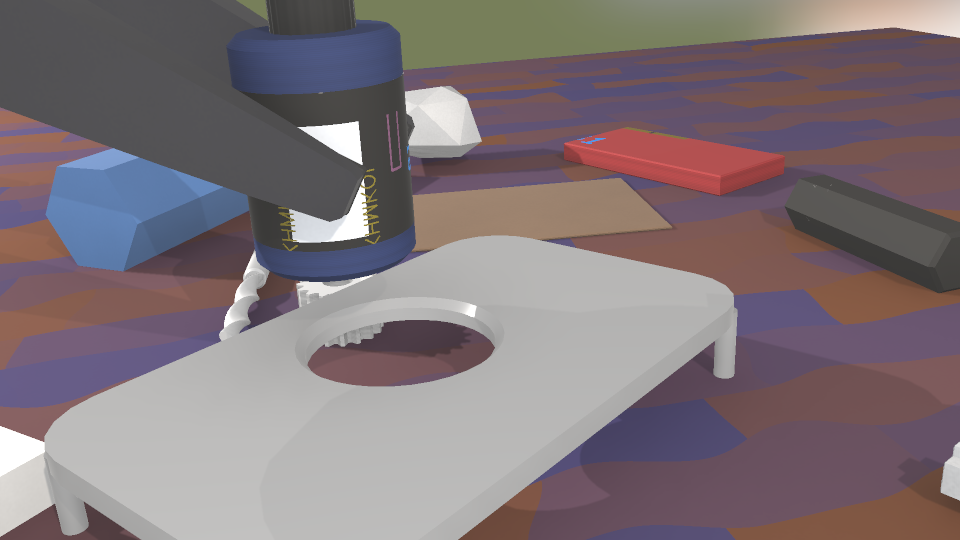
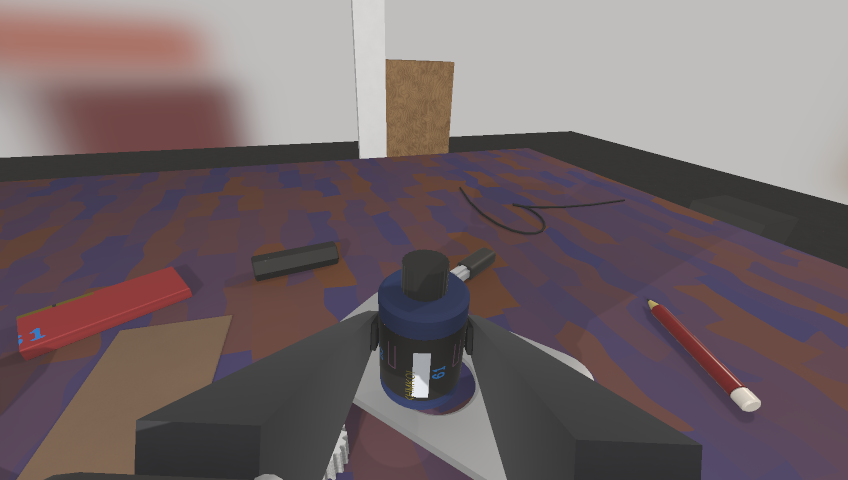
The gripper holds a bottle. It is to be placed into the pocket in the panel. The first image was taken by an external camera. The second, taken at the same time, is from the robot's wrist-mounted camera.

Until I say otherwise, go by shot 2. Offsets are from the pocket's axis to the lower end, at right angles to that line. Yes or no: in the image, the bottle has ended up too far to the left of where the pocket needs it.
Yes
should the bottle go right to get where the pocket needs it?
yes
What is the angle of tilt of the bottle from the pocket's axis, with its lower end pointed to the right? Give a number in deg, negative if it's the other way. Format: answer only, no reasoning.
0
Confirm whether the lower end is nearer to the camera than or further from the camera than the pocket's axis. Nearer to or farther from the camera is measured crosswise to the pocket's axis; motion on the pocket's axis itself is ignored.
Nearer
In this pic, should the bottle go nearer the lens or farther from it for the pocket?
Farther
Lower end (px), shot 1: (337, 255)
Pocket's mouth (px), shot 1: (400, 337)
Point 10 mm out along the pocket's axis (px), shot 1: (396, 296)
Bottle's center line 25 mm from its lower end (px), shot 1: (326, 148)
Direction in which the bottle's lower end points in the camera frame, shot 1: [0.05, 0.93, 0.36]
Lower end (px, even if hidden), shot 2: (419, 377)
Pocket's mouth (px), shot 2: (435, 374)
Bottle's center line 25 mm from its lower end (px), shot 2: (421, 336)
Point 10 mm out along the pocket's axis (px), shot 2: (436, 361)
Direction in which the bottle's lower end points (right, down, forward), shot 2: [-0.04, 0.88, 0.47]
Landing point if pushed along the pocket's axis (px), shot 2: (418, 400)
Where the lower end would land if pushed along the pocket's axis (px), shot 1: (344, 320)
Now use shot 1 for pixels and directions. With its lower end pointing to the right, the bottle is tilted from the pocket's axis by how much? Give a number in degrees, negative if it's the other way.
0
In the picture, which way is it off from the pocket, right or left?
left
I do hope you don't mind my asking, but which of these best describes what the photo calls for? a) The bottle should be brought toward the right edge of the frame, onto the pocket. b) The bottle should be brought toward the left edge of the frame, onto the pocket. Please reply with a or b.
a
